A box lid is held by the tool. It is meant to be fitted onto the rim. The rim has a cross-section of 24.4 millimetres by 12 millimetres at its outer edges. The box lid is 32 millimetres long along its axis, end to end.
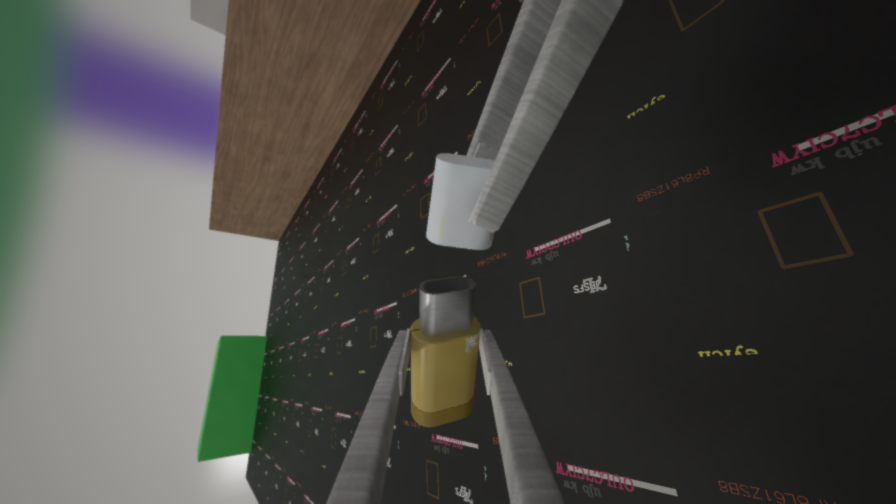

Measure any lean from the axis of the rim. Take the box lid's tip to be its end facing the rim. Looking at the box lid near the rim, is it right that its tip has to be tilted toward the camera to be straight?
Yes

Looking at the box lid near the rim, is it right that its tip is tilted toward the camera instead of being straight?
No

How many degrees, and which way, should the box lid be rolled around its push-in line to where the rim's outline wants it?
17.9° counterclockwise.

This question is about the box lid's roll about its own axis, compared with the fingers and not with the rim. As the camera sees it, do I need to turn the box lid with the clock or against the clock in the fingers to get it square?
against

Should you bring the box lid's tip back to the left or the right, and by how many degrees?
The right, 6.3°

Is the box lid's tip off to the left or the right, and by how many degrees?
The left, 6.3°

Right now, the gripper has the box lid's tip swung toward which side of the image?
Left

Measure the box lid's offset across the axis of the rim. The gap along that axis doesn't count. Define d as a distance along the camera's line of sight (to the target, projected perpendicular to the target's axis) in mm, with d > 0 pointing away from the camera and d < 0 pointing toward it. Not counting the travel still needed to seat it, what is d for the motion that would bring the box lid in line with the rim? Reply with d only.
-5.3

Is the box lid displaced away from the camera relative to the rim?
Yes

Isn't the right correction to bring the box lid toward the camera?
Yes

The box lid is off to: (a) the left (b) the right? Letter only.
b
